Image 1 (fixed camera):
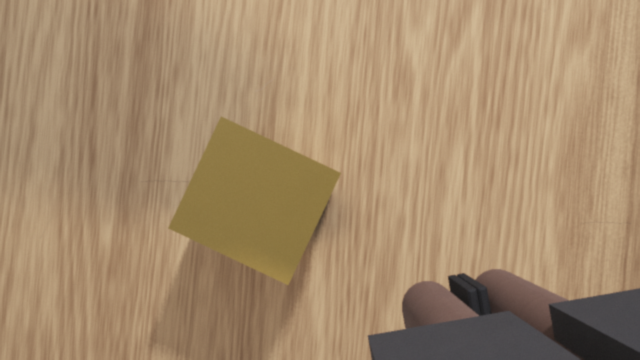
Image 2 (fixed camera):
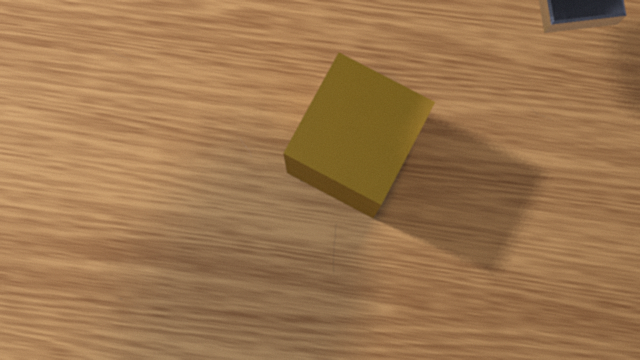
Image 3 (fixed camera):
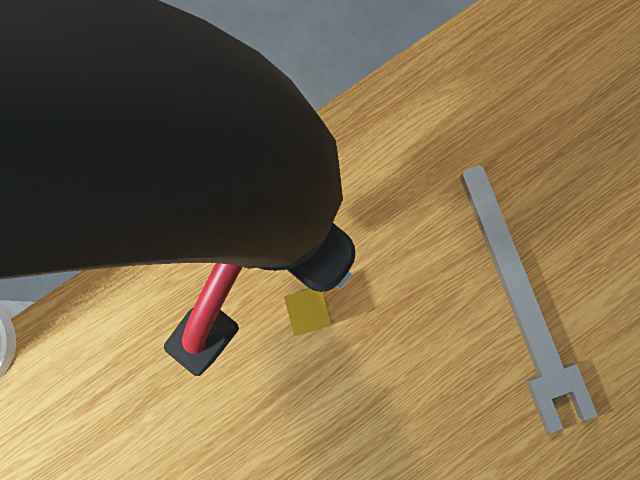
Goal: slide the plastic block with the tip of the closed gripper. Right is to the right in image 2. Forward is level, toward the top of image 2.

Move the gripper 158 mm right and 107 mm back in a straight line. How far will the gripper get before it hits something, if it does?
All the way
